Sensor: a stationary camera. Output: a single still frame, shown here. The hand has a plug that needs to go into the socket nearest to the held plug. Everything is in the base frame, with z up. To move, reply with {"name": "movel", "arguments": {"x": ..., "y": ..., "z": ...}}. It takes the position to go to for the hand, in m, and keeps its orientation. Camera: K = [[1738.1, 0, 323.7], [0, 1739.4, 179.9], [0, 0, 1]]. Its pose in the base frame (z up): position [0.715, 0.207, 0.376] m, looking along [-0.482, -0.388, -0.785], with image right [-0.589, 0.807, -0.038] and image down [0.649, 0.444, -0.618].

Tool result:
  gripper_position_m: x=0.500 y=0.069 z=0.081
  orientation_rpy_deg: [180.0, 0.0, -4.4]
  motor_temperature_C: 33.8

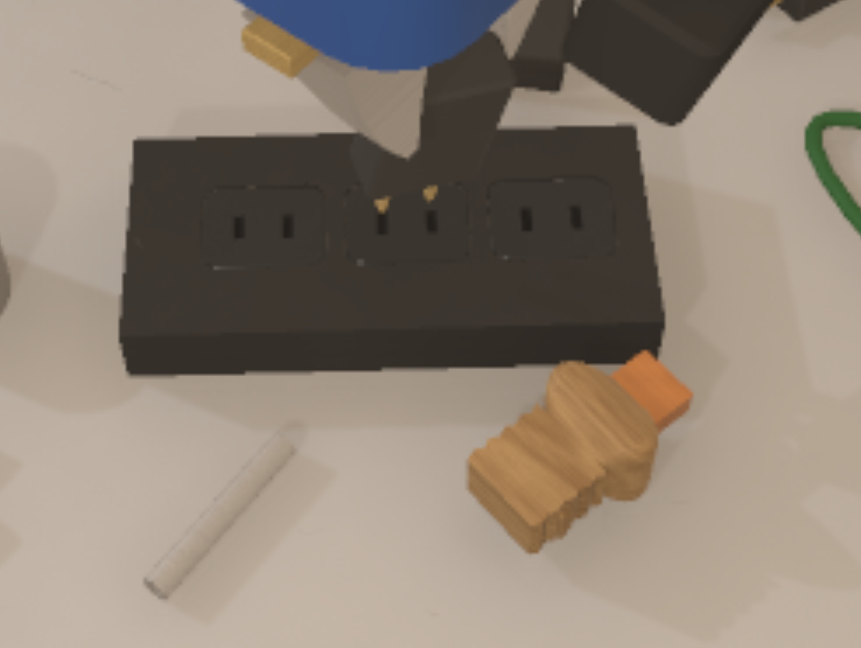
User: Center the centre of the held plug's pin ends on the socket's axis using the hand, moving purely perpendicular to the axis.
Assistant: {"name": "movel", "arguments": {"x": 0.495, "y": 0.067, "z": 0.081}}
